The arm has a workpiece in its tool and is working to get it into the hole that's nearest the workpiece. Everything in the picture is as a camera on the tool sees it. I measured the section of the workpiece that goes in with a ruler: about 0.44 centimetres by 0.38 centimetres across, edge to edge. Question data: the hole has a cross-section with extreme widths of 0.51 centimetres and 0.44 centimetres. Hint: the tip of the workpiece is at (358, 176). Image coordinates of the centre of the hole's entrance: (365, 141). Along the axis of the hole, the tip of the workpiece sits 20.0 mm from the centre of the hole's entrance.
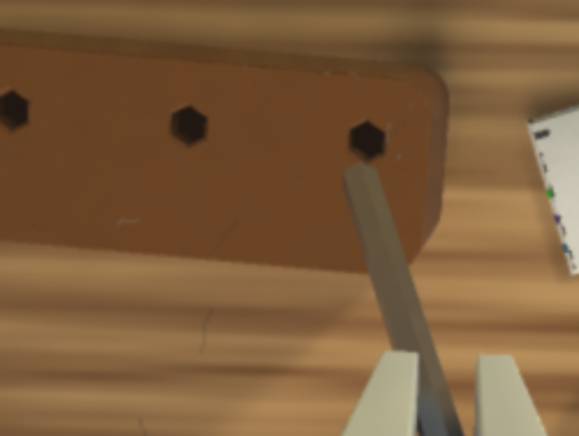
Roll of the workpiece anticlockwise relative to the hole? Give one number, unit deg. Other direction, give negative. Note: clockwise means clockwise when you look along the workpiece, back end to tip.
2.7
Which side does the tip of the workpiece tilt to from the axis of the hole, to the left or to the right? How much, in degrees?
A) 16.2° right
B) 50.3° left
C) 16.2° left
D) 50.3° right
C
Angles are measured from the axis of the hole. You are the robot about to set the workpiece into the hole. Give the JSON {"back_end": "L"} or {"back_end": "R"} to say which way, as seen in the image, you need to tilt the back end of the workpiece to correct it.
{"back_end": "L"}
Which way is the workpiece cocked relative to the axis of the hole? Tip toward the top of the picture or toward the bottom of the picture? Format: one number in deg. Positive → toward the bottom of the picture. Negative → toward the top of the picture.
-27.7
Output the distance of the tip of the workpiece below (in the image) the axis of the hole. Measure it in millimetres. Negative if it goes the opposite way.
2.2
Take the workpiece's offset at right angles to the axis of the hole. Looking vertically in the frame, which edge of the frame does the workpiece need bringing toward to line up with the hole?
The top edge
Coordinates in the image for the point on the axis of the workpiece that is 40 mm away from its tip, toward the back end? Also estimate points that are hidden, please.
(429, 400)
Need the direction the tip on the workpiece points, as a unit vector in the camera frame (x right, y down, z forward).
[-0.23, -0.65, 0.72]
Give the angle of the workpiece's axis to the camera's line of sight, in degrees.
35.5°
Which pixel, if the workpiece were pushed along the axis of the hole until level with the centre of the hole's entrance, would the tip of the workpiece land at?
(379, 159)
